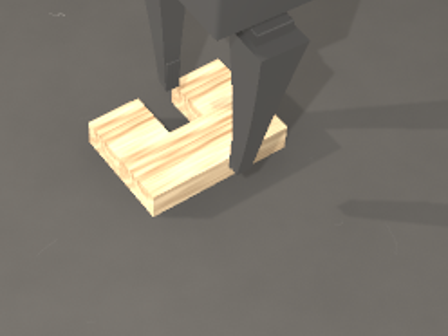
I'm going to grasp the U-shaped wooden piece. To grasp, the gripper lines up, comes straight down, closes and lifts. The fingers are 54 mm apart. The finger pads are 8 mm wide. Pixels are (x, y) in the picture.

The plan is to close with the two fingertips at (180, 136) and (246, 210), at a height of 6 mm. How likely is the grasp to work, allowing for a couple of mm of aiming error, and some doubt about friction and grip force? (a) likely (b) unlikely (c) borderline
c
